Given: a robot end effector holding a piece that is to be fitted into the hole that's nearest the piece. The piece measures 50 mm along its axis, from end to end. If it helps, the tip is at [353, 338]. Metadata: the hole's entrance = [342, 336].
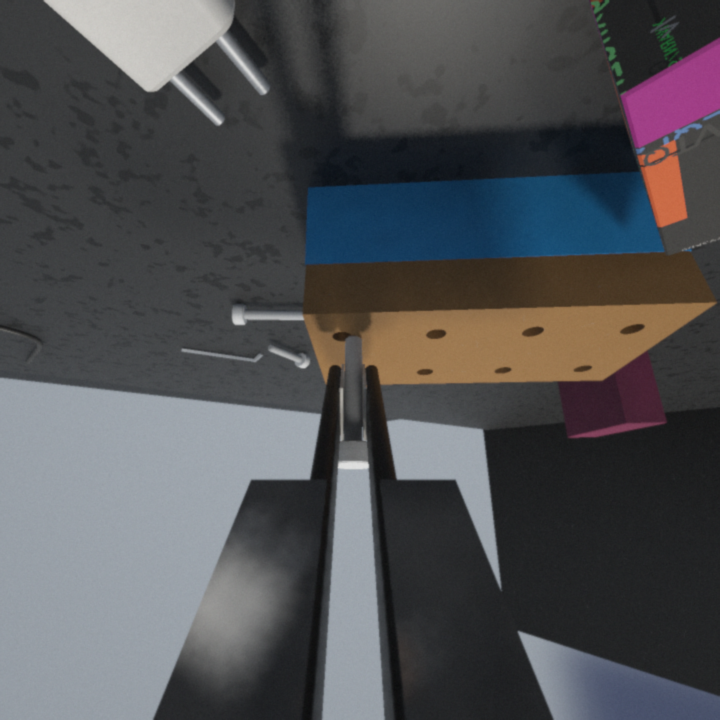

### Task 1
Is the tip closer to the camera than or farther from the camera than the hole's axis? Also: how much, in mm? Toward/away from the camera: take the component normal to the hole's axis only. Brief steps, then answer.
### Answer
Tip at [353, 338], hole at [342, 336]
Gap along the axis ≈ 0.2 mm
Pushed straight in, it lands at [353, 337]
Its miss has a component of 0.9 px farther from the camera
Scale that way ≈ 1.21 px/mm
Offset = 0.9 / 1.21 = 0.7 mm
Final answer: 0.7 mm farther
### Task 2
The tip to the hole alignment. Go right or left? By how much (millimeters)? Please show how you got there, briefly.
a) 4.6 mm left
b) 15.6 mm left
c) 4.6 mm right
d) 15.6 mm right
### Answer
Tip at [353, 338], hole at [342, 336]
Gap along the axis ≈ 0.2 mm
Pushed straight in, it lands at [353, 337]
Its miss has a component of 11.6 px right
Scale that way ≈ 2.5 px/mm
Offset = 11.6 / 2.5 = 4.6 mm
Final answer: a
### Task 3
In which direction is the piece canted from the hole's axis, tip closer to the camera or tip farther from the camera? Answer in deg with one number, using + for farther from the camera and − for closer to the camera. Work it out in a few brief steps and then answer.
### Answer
If it were straight, the piece would be seen about 61° from end-on
It's seen about 61° from end-on
Its back end leans 61 - 61 = 0°
Final answer: 0
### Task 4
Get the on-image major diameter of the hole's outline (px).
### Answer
20
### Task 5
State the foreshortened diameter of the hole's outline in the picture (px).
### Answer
10
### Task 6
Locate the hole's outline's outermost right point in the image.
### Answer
[351, 336]
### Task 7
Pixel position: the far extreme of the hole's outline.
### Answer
[342, 341]
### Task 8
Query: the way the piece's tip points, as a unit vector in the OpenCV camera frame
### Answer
[0.01, -0.90, 0.44]
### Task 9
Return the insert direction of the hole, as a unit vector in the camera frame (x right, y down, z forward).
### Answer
[0.00, -0.90, 0.44]
